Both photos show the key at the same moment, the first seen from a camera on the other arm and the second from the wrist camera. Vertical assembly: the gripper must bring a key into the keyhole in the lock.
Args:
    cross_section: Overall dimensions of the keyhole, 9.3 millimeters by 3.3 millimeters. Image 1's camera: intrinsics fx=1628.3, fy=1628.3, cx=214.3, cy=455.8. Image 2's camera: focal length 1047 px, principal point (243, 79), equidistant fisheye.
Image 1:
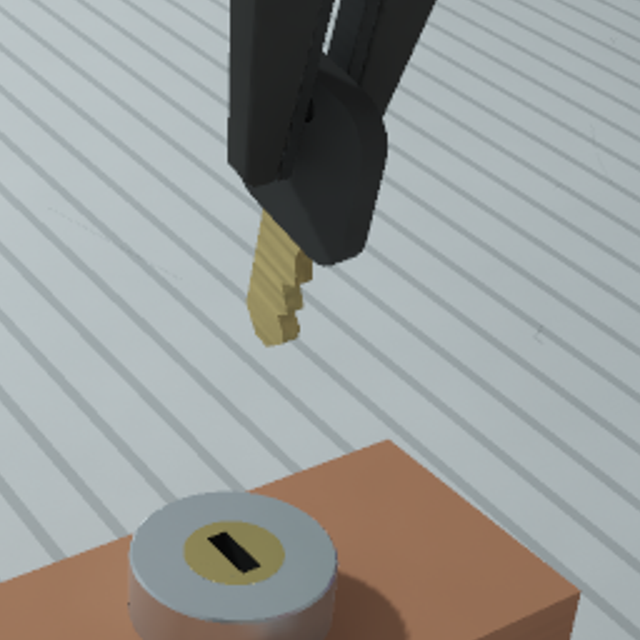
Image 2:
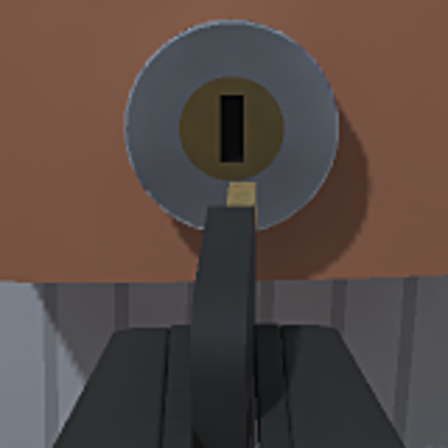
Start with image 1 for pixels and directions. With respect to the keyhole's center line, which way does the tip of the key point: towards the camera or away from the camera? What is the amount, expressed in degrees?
away, 13 degrees
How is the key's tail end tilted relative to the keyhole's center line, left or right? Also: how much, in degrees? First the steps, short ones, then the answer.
Tip at (269, 337)
30 mm back along its center line: (306, 152)
If it were straight, that would be at (285, 119)
The difference has a component of 22.6 px right
At about 8.61 px/mm, that's 22.6 / 8.61 = 2.6 mm
Its tail end leans asin(2.6 / 30) = 5° that way, so its tip points left
Answer: right, 5 degrees
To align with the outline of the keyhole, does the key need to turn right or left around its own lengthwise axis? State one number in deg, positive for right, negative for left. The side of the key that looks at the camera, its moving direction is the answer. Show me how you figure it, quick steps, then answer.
Across its tip, its midline runs from (261, 340) to (277, 334)
Matched to the keyhole, that would run from (261, 340) to (277, 334)
So it's rolled about 0°
Answer: 0
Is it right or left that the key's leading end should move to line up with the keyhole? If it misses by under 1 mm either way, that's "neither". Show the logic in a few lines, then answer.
Tip at (269, 337), keyhole at (233, 552)
Gap along the axis ≈ 37.5 mm
Pushed straight in, it lands at (252, 564)
Its miss has a component of 19.8 px right
Scale that way ≈ 7.03 px/mm
Offset = 19.8 / 7.03 = 2.8 mm
Answer: left
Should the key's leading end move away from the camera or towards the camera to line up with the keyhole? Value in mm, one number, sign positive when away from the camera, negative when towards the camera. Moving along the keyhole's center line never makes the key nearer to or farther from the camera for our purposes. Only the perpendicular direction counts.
2.4
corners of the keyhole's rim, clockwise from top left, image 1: (206, 538), (225, 531), (262, 566), (242, 574)
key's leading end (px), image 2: (244, 208)
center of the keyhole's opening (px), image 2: (231, 128)
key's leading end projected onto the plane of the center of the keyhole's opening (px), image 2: (238, 154)
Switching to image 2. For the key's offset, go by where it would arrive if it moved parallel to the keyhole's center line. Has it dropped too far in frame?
Yes
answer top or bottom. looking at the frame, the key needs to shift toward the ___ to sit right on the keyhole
top
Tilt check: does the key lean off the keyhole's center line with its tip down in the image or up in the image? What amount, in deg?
up, 13 degrees
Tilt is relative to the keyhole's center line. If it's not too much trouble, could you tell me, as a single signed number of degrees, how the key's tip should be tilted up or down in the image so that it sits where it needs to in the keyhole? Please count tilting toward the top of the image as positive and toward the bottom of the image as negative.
-13°
